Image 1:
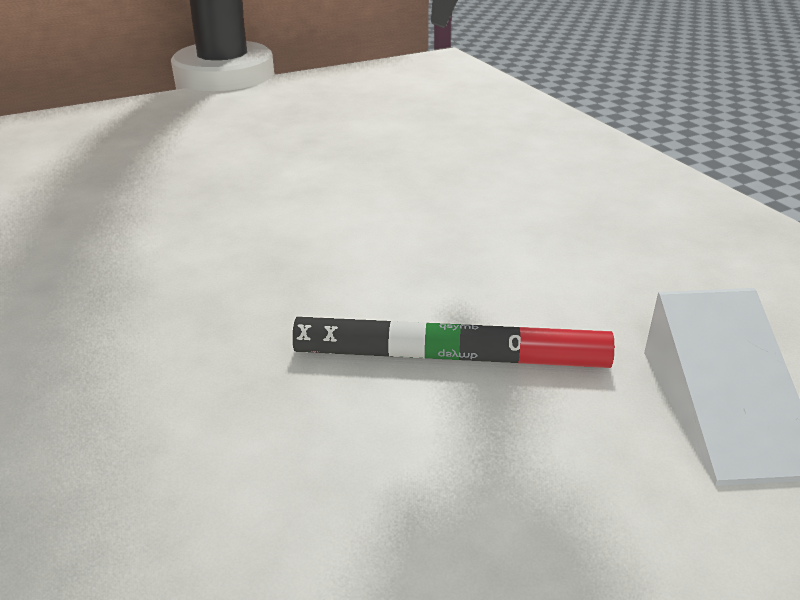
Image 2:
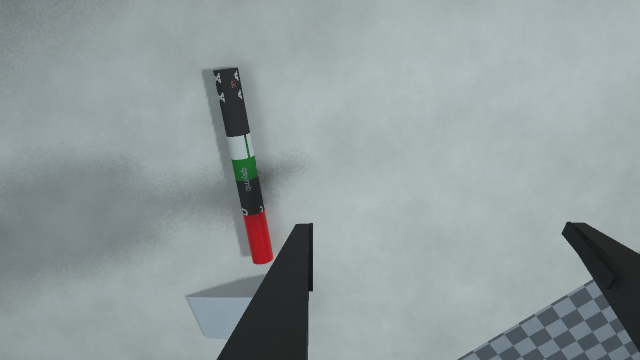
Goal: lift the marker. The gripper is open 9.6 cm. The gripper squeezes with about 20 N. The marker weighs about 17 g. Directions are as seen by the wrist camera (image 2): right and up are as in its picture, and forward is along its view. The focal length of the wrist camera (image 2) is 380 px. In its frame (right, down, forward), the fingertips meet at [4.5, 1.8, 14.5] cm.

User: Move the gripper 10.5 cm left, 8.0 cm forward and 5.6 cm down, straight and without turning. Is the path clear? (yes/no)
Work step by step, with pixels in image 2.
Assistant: Path of the gripper's tip: [438, 228] to [219, 306]
Height above the table: 13.3 cm to 7.3 cm
Nothing is in the way.
Answer: yes
